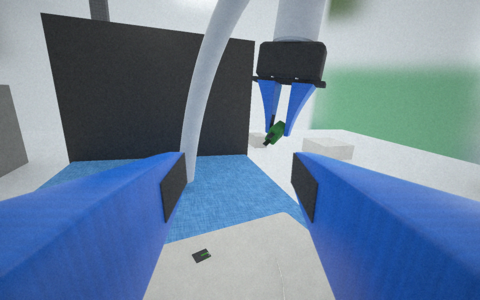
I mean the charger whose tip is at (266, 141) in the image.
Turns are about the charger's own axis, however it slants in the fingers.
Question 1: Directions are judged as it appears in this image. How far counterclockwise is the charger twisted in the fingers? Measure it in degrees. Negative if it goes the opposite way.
-22
